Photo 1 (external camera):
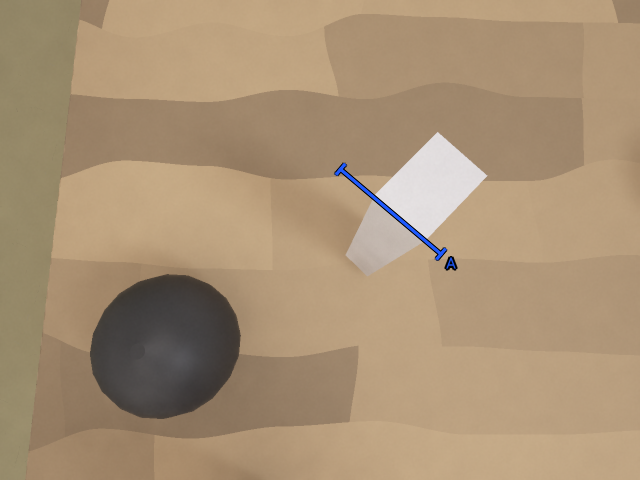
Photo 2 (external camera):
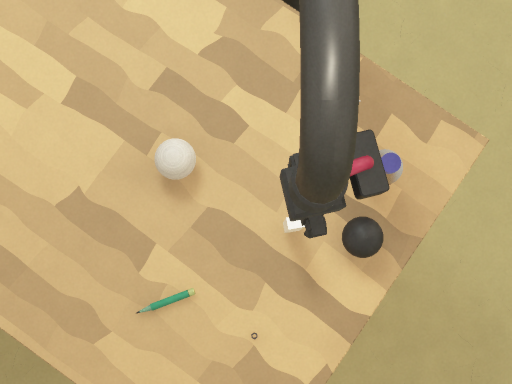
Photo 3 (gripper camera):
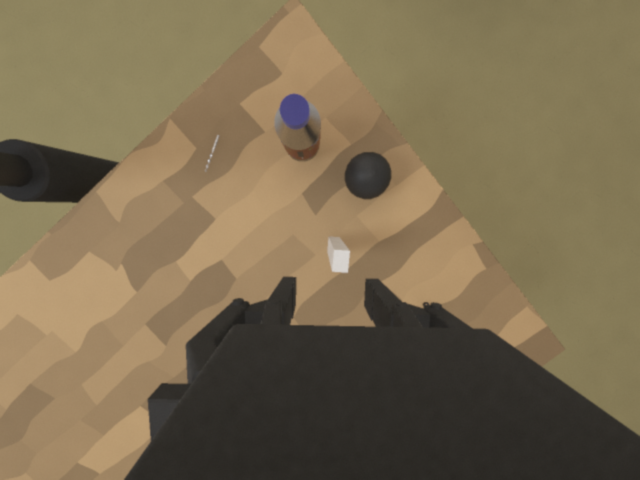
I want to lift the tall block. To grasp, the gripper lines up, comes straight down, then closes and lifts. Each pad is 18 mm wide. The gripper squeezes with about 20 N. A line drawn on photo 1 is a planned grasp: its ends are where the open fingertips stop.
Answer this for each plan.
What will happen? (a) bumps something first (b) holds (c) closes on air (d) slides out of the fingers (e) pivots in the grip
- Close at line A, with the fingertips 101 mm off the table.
b
